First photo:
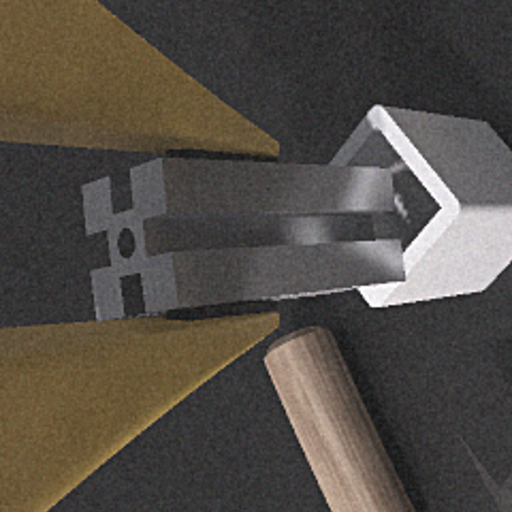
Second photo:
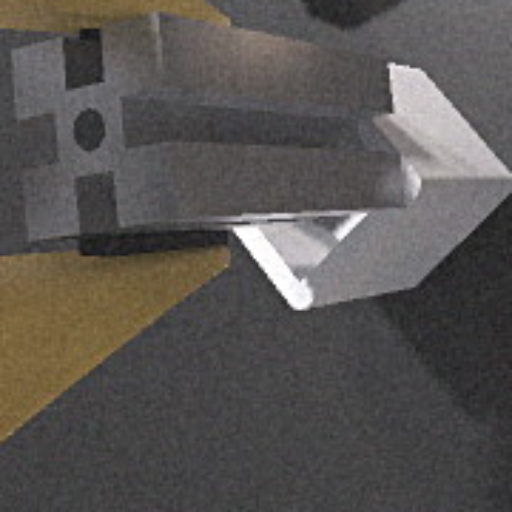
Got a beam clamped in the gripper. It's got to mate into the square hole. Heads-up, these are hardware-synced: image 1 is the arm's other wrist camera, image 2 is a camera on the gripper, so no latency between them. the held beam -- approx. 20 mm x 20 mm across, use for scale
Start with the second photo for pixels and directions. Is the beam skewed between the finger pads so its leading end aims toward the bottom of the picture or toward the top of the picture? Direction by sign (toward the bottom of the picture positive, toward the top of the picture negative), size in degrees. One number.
+2
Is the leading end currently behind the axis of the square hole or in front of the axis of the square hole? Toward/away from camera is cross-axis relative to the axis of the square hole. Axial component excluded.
In front
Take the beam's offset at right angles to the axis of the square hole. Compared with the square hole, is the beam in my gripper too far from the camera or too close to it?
It's too close to the camera.
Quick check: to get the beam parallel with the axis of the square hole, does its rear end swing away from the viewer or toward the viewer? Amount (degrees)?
0 deg
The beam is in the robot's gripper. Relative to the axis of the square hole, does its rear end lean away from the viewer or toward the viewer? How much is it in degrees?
0 deg
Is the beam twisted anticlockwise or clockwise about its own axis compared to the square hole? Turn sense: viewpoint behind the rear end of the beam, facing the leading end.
Clockwise
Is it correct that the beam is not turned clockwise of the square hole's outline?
No
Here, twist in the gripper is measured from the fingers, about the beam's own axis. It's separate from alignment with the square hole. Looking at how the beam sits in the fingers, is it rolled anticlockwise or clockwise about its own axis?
Anticlockwise
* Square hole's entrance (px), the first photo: (375, 206)
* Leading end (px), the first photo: (355, 233)
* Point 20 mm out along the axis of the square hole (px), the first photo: (299, 206)
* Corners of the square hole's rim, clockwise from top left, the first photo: (376, 125), (441, 207), (374, 287), (315, 205)
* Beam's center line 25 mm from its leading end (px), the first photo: (257, 237)
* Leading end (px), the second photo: (331, 144)
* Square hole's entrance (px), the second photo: (302, 178)
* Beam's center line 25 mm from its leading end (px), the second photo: (231, 138)
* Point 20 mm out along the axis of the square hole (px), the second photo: (222, 178)
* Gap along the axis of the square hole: 0.2 mm
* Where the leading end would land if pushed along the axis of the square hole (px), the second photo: (332, 144)
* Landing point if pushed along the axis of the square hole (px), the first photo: (355, 233)
